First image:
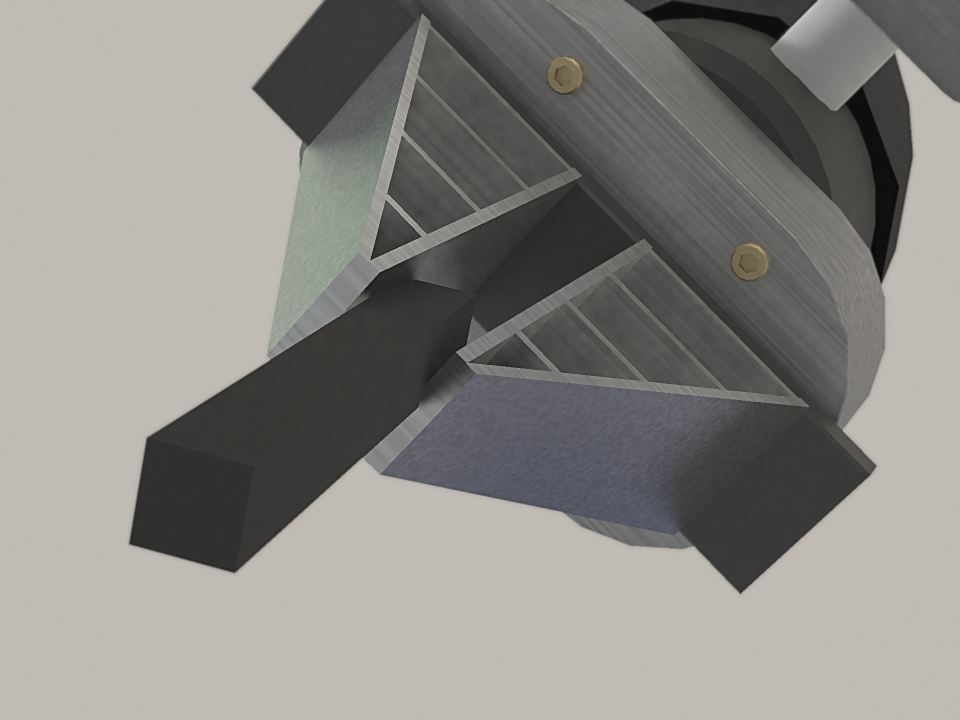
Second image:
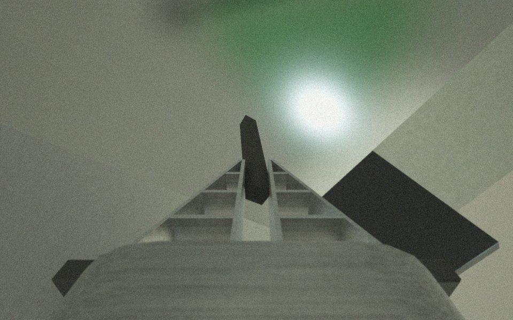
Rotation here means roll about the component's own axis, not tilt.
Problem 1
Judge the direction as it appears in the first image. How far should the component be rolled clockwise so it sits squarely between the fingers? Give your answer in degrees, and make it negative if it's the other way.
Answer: 32

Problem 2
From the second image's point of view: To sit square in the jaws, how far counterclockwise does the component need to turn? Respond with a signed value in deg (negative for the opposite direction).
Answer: 32

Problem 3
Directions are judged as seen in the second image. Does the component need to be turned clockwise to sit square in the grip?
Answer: no
